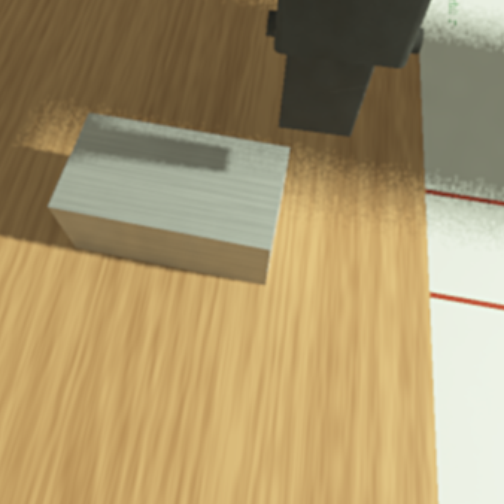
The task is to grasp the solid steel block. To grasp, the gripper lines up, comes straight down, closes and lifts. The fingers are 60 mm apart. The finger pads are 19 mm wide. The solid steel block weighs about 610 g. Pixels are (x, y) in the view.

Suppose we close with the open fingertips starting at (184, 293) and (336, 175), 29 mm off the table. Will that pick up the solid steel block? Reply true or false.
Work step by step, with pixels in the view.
Way in: clear.
The fingers overlap it by 3 mm from their tips.
They meet a corner or a slope.
That's too steep for friction to hold.
Answer: false
